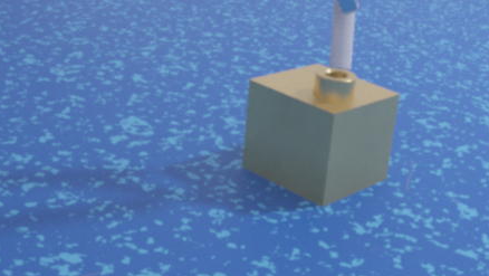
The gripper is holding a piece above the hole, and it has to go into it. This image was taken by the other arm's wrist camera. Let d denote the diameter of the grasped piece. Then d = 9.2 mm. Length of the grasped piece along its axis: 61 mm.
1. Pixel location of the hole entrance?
(336, 74)
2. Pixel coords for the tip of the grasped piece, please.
(340, 68)
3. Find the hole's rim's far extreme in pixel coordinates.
(336, 70)
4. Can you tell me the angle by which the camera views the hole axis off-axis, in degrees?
73°
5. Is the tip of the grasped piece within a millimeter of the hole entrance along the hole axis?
No
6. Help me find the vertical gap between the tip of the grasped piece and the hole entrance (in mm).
5 mm
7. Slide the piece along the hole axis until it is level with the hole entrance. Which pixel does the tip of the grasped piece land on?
(338, 79)
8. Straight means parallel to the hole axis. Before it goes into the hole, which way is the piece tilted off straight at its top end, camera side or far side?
Far side
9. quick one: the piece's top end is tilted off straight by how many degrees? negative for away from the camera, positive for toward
-21°
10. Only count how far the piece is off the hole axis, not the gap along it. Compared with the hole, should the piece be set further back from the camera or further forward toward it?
Further back
